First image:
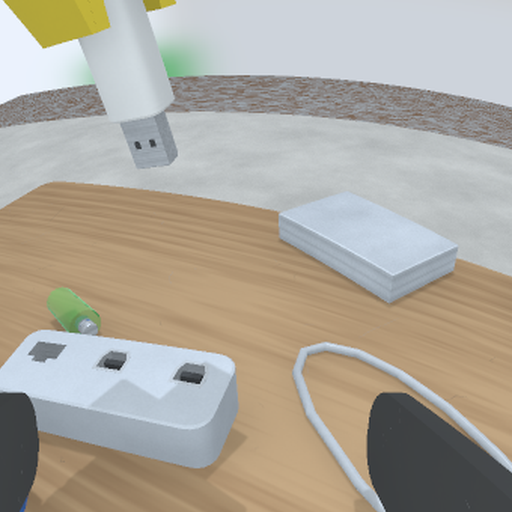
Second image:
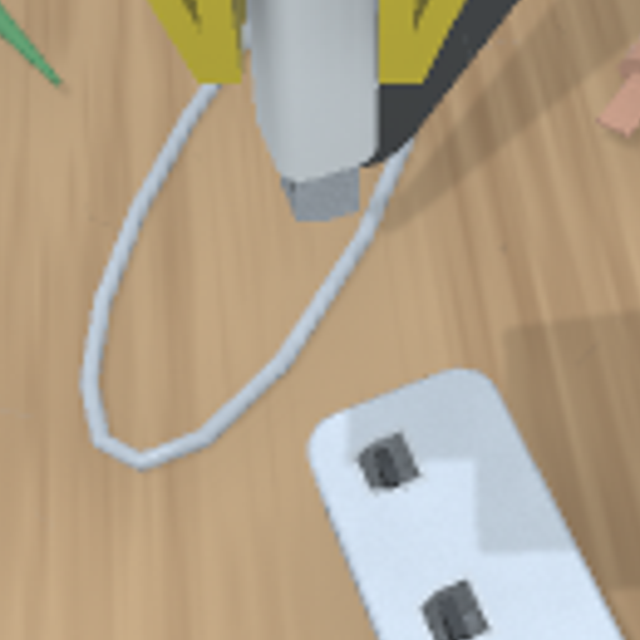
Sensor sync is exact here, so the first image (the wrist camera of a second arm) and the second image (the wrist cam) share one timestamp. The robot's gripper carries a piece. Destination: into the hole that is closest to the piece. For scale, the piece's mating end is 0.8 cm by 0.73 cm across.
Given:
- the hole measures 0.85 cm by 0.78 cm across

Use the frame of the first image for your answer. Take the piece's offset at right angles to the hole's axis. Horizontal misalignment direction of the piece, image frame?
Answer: right
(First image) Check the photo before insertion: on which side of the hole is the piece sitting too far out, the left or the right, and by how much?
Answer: The right, 1 mm
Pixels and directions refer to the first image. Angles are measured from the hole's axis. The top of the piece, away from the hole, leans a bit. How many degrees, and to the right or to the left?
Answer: 8° to the left
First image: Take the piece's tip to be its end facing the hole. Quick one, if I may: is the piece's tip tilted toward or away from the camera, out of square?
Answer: Away
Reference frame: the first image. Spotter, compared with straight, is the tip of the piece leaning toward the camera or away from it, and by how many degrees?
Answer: Away from the camera, 2°
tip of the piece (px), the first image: [160, 160]
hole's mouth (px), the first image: [190, 373]
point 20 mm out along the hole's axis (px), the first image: [181, 318]
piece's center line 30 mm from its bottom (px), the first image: [115, 33]
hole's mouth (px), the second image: [387, 463]
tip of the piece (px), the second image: [318, 194]
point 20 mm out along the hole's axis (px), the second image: [370, 395]
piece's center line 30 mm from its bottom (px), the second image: [312, 26]
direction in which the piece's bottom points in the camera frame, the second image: [-0.02, 0.52, 0.85]
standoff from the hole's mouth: 64 mm
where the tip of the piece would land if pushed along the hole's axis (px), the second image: [383, 455]
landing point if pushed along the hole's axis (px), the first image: [195, 373]
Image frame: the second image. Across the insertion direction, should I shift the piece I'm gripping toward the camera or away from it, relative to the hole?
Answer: I should shift it toward the camera.
